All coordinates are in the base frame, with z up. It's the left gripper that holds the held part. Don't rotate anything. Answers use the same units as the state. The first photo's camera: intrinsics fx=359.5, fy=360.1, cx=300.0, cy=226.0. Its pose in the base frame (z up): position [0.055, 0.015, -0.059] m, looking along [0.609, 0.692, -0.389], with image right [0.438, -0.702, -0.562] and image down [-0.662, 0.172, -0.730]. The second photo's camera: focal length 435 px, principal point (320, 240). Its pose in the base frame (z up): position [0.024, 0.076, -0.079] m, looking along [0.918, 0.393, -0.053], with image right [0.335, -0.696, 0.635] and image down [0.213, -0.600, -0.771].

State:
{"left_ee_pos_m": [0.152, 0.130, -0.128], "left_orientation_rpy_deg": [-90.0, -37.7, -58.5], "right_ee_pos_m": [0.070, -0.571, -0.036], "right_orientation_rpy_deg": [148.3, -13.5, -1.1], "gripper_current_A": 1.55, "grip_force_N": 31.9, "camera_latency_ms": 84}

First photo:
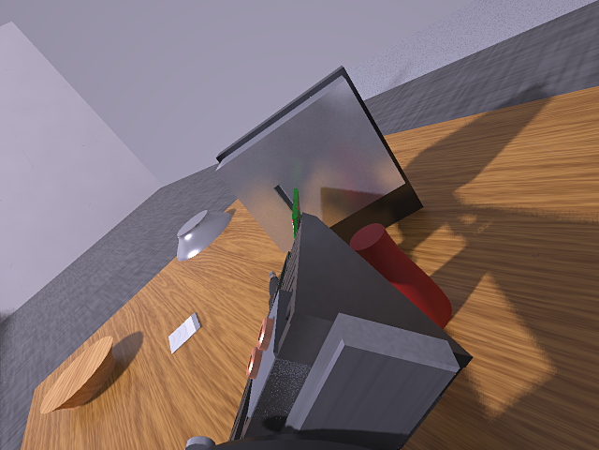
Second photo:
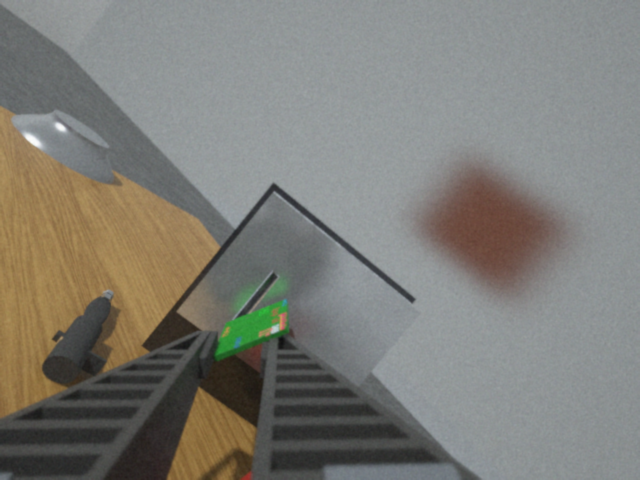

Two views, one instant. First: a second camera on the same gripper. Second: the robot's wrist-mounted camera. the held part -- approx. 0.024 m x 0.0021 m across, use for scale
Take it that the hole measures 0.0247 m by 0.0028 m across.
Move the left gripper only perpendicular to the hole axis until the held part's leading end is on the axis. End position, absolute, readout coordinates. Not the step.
[0.150, 0.133, -0.126]
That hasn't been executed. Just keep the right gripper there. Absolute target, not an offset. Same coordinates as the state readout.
[0.070, -0.571, -0.036]
